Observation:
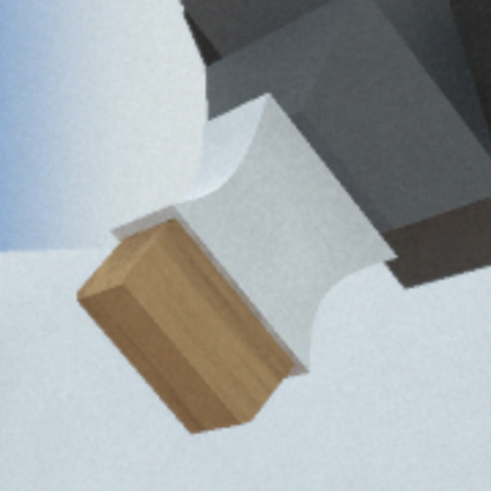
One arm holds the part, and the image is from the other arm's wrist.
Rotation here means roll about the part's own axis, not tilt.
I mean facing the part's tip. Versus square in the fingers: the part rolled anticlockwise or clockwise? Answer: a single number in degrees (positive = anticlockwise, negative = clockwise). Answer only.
21.5

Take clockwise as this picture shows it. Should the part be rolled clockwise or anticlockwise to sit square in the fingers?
Clockwise

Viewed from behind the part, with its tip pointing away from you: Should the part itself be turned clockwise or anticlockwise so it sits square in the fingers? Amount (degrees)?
21.5° anticlockwise
